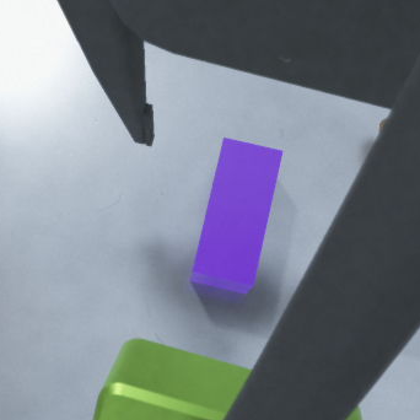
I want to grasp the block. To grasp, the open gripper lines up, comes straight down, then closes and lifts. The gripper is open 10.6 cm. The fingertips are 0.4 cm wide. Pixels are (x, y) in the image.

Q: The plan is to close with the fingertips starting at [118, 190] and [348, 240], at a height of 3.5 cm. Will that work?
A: No.
